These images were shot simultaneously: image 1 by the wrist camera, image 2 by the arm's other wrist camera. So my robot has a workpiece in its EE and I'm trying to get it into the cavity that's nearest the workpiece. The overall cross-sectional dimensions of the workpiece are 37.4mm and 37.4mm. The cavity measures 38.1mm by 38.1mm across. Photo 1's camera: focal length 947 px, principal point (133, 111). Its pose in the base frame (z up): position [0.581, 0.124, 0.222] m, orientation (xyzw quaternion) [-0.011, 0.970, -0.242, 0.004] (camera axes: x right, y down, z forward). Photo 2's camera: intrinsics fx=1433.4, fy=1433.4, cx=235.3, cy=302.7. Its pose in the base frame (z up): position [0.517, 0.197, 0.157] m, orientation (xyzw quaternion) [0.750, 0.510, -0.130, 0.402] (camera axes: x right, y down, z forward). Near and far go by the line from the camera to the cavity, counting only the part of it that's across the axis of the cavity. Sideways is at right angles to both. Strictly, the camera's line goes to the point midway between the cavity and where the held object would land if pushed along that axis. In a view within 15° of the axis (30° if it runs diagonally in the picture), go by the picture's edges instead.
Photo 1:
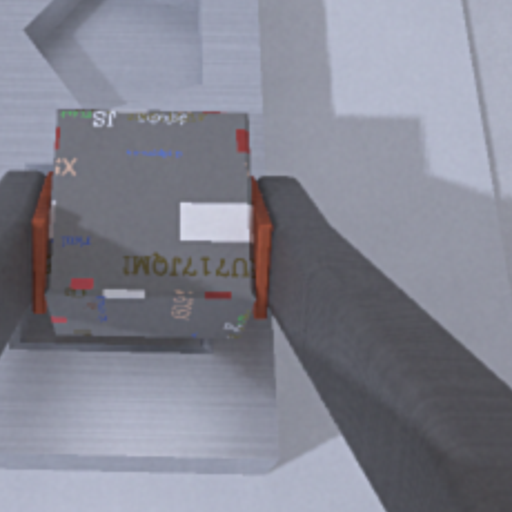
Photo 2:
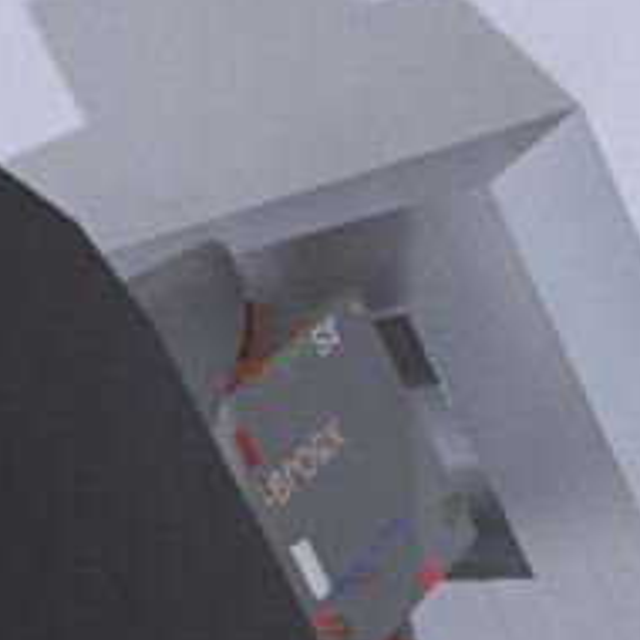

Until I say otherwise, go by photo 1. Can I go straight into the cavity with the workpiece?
No. Move the workpiece 0.76 cm to the left. Then push it straight in.
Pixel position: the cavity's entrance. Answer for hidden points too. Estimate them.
(114, 254)
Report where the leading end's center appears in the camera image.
(149, 250)
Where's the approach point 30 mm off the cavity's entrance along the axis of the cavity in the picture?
(111, 200)
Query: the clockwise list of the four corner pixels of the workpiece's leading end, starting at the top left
(70, 172), (231, 175), (235, 335), (61, 331)
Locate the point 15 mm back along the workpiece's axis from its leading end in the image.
(150, 224)
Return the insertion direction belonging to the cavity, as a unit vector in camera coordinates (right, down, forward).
[0.00, 0.47, 0.88]
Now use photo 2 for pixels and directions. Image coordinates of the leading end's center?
(319, 424)
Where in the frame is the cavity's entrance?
(355, 458)
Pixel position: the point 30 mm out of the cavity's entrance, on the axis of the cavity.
(225, 585)
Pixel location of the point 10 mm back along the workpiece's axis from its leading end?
(277, 463)
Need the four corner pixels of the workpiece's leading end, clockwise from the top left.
(179, 331), (357, 290), (473, 525), (287, 536)
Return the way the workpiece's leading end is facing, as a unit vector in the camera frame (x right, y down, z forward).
[0.60, -0.47, 0.64]
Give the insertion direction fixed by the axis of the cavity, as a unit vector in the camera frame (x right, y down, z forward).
[0.60, -0.47, 0.64]
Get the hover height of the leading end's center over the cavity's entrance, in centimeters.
0.31 cm
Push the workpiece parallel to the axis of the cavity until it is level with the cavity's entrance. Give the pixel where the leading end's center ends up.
(332, 412)
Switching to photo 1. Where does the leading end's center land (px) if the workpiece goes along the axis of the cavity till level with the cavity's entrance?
(149, 255)
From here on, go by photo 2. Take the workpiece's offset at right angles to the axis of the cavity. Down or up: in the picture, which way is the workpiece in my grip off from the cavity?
up
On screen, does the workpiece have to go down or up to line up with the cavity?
Down
